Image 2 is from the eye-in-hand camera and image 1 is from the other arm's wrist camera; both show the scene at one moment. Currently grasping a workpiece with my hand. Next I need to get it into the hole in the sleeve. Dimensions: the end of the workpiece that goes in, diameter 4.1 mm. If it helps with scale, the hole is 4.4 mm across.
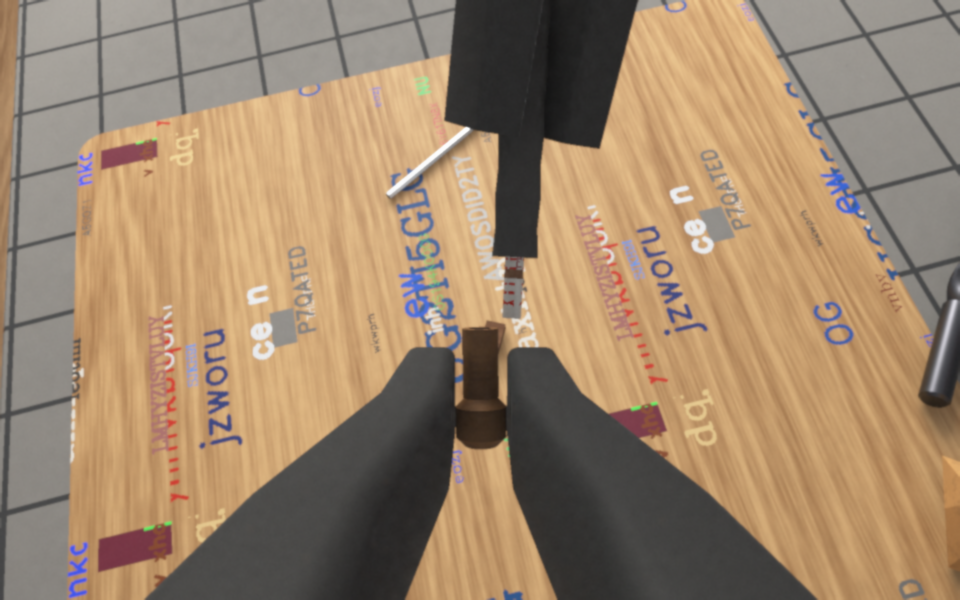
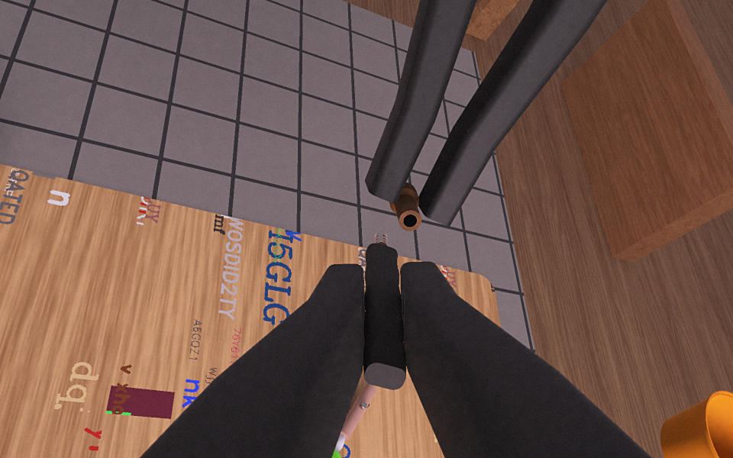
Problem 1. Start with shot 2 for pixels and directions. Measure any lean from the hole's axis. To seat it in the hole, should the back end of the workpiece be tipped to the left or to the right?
right
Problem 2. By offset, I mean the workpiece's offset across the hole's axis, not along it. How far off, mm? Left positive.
10.4 mm
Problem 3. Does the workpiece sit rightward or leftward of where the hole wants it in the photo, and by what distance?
Leftward, 10.4 mm
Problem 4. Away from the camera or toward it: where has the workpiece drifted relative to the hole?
Away from it
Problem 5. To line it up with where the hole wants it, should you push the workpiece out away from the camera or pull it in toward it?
Pull in
